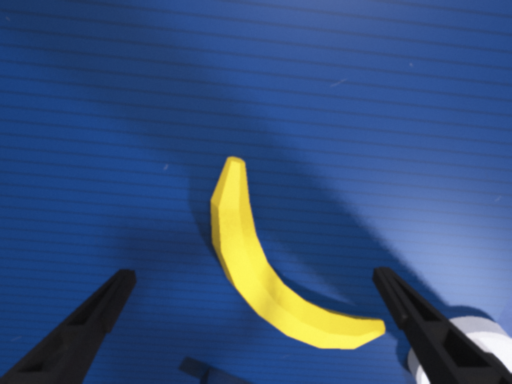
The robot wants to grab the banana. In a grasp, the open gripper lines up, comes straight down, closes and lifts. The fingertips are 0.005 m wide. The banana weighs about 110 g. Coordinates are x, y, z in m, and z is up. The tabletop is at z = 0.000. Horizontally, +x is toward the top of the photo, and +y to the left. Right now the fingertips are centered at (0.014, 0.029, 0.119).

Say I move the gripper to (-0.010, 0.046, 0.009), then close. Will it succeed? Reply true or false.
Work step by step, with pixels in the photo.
Open fingertips: (170, 204) and (288, 203)
Their height above the table: 0.009 m
Way in: clear.
The fingers overlap it by 0.015 m from their tips.
Width at the pads: 0.027 m
Once gripped, the pads press on it about 5° from head-on.
Weight: about 110 g
Center of mass: (279, 286), 0.078 m horizontally from the middle of where it's gripped
The pads can hold that.
Answer: true
